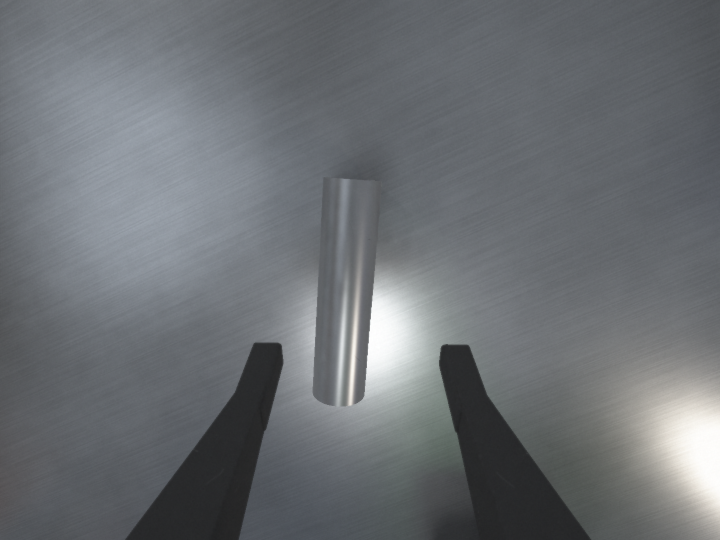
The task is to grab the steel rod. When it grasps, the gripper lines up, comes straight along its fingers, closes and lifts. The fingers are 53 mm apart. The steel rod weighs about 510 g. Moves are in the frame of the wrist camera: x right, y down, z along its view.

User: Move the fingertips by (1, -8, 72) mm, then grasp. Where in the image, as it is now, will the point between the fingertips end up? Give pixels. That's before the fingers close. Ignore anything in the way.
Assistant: (362, 309)

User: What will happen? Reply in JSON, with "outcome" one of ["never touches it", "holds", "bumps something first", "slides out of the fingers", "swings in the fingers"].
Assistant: {"outcome": "holds"}

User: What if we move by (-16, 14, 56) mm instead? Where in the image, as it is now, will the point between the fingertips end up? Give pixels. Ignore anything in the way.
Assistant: (328, 358)

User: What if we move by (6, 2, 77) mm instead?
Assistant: (372, 328)
